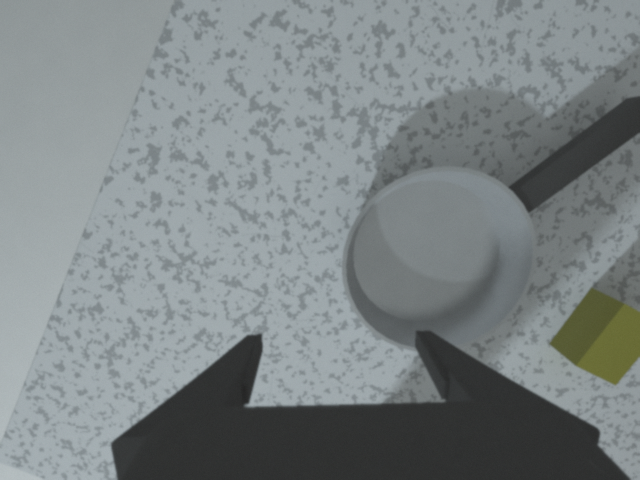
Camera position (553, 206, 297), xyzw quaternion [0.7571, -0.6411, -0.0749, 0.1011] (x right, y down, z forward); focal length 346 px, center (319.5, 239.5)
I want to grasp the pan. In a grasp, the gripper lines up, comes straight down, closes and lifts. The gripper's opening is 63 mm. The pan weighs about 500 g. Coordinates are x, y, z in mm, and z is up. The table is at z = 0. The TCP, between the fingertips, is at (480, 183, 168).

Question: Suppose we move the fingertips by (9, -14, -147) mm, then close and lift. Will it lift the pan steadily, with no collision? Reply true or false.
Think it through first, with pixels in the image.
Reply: Open fingertips: (306, 238) and (383, 237)
Their height above the table: 21 mm
Way in: clear.
The fingers overlap it by 15 mm from their tips.
Width at the pads: 9 mm
Once gripped, the pads press on it about 15° from head-on.
Weight: about 500 g
Center of mass: (437, 250), 80 mm horizontally from the middle of where it's gripped
That's more twist than the pads can resist.
Answer: false
